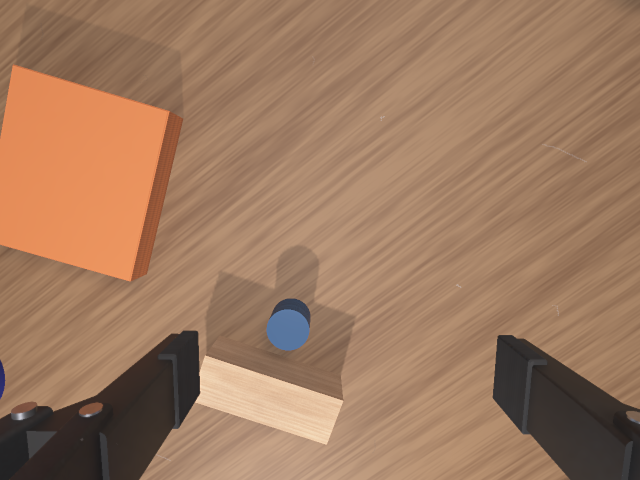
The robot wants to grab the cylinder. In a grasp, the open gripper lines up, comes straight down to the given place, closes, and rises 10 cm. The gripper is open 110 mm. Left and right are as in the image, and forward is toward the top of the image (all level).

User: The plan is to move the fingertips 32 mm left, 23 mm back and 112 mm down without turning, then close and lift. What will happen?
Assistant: It's held firmly, and lifts cleanly.

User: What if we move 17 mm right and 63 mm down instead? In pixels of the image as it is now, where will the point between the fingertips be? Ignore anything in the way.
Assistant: (370, 310)

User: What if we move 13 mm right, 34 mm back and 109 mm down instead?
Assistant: (353, 335)
